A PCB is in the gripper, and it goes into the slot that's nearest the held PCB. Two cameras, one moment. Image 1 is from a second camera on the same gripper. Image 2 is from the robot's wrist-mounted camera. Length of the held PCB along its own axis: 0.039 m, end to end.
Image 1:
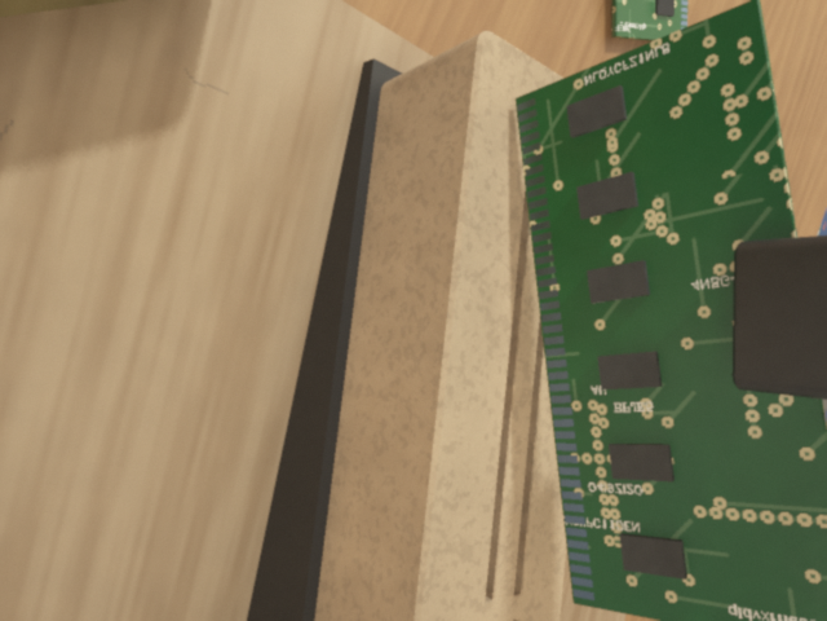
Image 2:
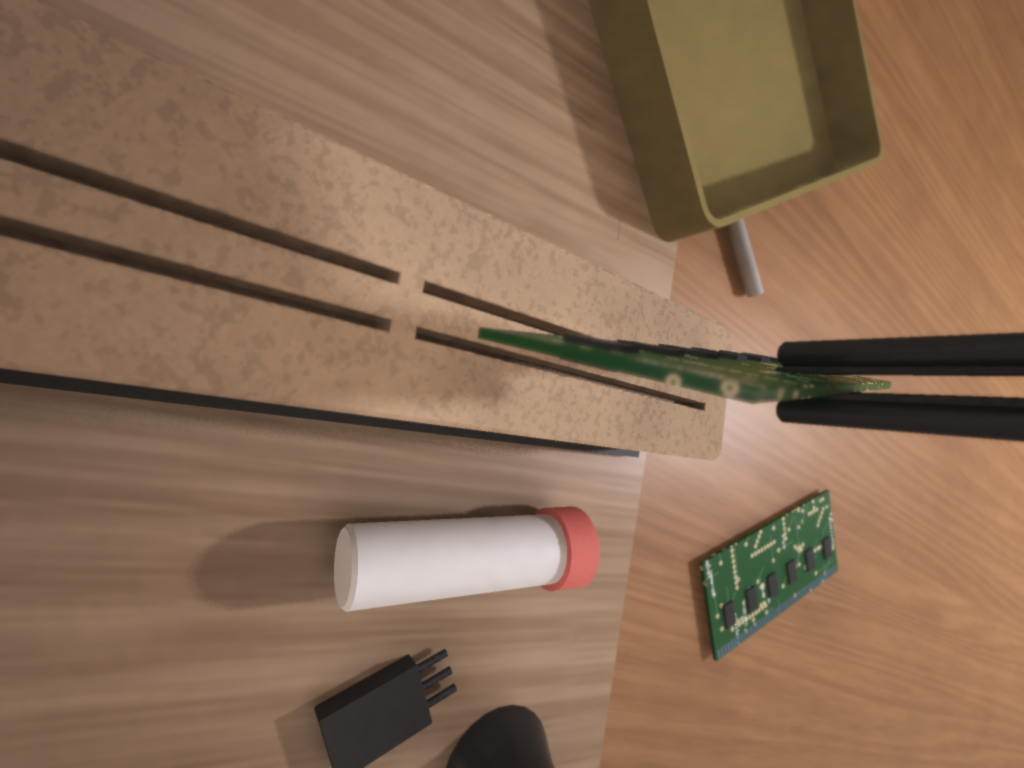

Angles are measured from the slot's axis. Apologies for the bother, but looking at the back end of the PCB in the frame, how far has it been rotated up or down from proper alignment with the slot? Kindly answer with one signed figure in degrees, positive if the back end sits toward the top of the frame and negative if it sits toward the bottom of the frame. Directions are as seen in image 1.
+8°
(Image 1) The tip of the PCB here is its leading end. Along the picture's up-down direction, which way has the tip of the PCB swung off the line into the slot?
Downward
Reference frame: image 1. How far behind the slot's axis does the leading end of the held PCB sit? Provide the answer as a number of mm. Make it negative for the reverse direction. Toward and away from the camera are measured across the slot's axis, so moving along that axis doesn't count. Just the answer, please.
0.3
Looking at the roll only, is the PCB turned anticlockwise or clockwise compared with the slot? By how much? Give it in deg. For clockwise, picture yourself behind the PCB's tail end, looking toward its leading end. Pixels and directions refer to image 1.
9° anticlockwise
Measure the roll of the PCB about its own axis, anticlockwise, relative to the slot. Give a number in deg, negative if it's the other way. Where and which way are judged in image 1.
9
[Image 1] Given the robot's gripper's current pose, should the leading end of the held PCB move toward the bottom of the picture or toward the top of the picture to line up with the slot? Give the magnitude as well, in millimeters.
2.1 mm down
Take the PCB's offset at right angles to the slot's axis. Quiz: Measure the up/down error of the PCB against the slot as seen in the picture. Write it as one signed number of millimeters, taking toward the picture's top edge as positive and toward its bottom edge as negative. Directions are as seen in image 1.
+2.1 mm
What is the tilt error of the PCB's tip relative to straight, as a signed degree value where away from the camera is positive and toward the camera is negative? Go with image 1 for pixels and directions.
-11°
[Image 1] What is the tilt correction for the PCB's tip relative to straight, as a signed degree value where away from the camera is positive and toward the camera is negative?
+11°
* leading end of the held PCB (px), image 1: (544, 341)
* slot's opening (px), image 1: (513, 351)
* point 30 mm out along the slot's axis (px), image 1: (671, 360)
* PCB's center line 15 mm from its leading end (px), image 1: (629, 331)
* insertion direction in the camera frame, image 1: [-0.63, 0.01, 0.78]
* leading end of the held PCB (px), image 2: (633, 346)
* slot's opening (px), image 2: (602, 344)
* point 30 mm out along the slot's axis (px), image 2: (738, 339)
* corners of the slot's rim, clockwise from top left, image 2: (434, 283), (704, 374), (703, 381), (432, 295)
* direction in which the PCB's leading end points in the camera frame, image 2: [-0.71, -0.21, 0.67]
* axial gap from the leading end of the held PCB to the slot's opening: 6.7 mm
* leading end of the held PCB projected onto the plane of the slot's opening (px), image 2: (608, 347)
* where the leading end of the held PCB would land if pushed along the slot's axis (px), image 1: (515, 339)
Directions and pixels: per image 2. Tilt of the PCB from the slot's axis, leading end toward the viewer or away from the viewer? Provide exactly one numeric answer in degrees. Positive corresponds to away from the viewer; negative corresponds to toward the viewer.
-6
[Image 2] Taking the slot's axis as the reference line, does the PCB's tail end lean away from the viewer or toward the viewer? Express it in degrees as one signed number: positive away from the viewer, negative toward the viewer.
6
